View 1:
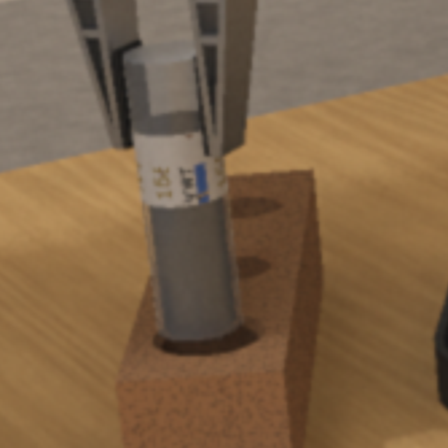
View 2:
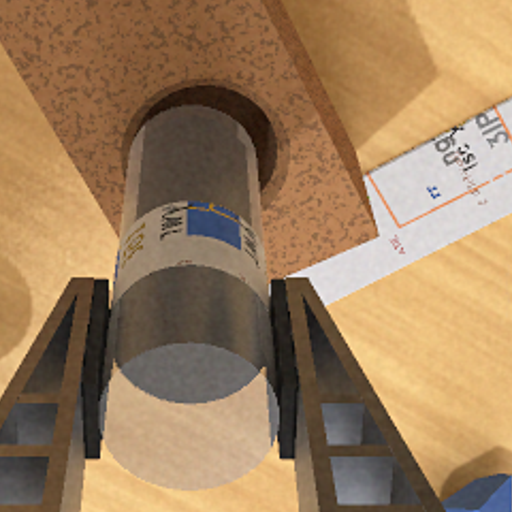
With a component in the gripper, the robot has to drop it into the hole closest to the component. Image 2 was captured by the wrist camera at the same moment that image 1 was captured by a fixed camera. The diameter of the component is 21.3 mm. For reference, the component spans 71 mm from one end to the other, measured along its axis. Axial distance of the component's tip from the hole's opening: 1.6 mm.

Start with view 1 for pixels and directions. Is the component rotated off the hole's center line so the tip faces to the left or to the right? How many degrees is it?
0°
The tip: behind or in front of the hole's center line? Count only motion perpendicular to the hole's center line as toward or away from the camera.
Behind
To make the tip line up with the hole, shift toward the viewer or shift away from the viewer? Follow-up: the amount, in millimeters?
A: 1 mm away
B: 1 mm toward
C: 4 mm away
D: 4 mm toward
B
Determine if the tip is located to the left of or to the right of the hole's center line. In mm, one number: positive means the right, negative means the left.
-2
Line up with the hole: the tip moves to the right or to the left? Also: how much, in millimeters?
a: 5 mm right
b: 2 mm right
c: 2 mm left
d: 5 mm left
b
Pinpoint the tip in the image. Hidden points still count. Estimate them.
(200, 328)
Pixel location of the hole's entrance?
(209, 334)
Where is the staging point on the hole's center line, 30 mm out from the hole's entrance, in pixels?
(196, 220)
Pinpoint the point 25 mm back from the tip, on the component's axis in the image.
(189, 233)
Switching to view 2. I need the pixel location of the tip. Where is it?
(192, 161)
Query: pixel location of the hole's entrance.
(205, 157)
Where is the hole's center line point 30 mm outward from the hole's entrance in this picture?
(207, 243)
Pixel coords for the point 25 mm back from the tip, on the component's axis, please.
(191, 233)
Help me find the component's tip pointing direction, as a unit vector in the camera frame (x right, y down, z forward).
[0.01, -0.45, 0.89]
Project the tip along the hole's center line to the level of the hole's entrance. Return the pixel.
(192, 158)
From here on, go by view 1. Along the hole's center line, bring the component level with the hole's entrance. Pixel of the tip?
(201, 334)
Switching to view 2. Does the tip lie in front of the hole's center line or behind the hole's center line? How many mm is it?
0 mm
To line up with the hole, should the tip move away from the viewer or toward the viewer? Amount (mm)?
0 mm
